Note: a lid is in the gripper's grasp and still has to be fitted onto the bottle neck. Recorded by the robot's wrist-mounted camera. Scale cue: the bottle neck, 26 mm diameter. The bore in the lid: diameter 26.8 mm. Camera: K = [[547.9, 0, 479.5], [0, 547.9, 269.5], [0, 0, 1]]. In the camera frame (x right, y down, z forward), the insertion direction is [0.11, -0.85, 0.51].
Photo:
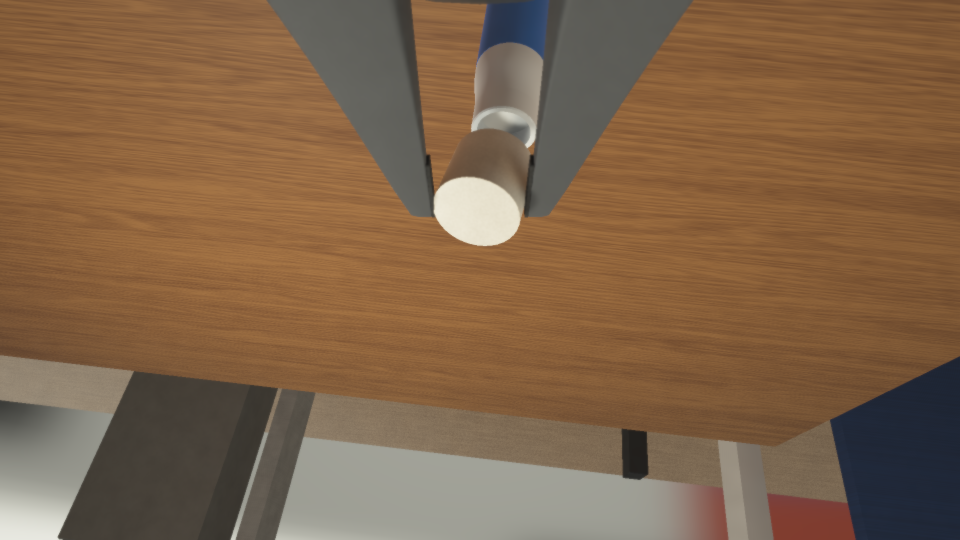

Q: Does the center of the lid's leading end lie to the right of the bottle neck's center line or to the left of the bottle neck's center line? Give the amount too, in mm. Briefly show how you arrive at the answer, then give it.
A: Leading end at (493, 163), bottle neck at (503, 132)
Gap along the axis ≈ 19.5 mm
Pushed straight on, it lands at (498, 125)
Its miss has a component of 5.6 px to the left
Scale that way ≈ 2.55 px/mm
Offset = 5.6 / 2.55 = 2.2 mm
=> Left, 2.2 mm
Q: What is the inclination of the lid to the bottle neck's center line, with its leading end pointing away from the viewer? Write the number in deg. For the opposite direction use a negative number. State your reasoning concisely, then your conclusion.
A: If it were straight, the lid would be seen about 48° from end-on
It's seen about 38° from end-on
Its rear end leans 48 - 38 = 10° toward the viewer, so its leading end points away from the viewer
=> 10
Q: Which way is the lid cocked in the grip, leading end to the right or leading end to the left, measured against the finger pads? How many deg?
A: Right, 13°
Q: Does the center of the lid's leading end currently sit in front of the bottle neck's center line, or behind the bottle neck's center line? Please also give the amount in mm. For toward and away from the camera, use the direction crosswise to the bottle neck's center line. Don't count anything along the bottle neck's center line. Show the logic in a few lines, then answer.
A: Leading end at (493, 163), bottle neck at (503, 132)
Gap along the axis ≈ 19.5 mm
Pushed straight on, it lands at (498, 125)
Its miss has a component of 6.0 px toward the viewer
Scale that way ≈ 1.88 px/mm
Offset = 6.0 / 1.88 = 3.2 mm
=> In front, 3.2 mm
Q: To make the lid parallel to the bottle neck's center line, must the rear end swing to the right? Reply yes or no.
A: Yes
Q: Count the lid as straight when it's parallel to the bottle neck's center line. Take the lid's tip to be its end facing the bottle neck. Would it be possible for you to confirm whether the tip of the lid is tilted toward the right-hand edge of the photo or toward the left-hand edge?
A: It is tilted toward the right-hand edge.
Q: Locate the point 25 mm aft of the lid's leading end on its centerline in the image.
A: (478, 206)
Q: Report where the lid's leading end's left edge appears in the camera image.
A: (454, 155)
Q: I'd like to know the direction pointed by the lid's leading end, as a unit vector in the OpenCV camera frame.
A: [0.23, -0.72, 0.66]
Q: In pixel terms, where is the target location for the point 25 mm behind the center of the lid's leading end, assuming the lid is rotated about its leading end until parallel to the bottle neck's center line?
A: (486, 217)
